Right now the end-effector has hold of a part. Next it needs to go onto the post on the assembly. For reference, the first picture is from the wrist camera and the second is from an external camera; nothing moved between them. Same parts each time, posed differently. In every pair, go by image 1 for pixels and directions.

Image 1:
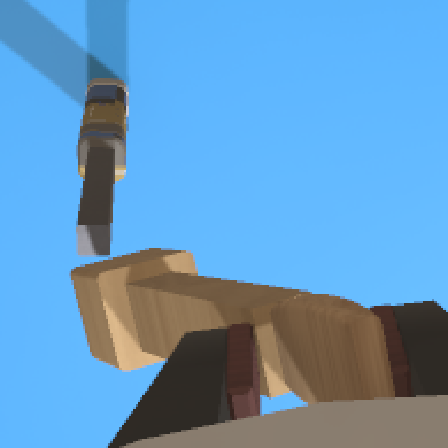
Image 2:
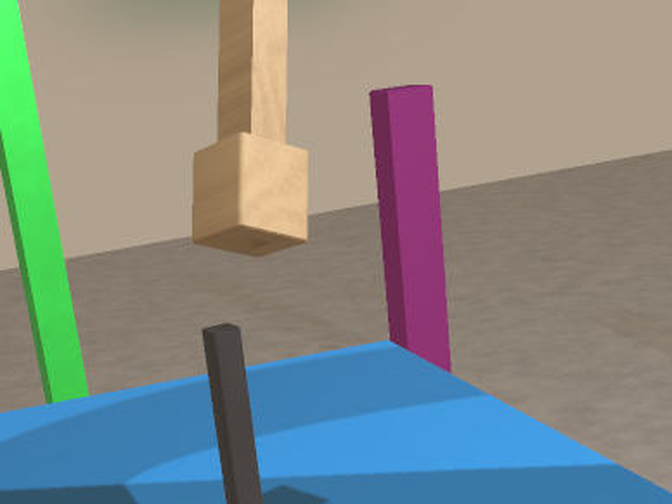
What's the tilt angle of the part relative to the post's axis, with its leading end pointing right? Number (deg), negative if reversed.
-16
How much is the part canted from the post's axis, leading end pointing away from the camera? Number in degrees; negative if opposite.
20
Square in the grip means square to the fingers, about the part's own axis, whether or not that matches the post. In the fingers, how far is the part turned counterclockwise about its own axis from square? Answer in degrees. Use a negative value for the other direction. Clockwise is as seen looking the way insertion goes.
4
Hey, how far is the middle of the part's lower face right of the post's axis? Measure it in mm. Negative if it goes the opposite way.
5.4
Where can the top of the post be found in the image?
x=93, y=240
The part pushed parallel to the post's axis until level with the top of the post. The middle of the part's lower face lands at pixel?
x=125, y=268

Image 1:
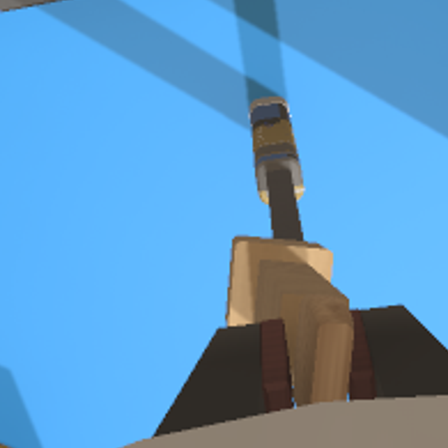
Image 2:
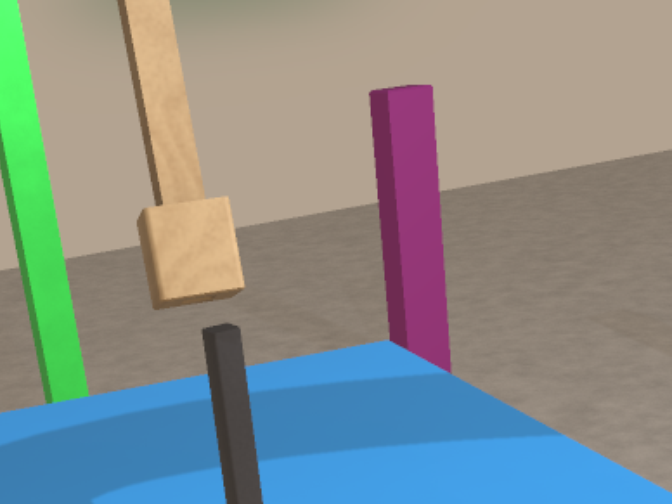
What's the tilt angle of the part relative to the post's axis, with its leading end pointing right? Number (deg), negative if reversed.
-4
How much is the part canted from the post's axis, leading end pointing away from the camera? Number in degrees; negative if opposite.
16
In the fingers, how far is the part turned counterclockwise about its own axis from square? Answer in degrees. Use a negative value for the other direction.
-13
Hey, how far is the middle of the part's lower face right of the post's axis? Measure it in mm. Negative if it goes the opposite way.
-3.4
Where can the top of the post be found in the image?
x=292, y=267
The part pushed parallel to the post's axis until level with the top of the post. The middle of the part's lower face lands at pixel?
x=272, y=270
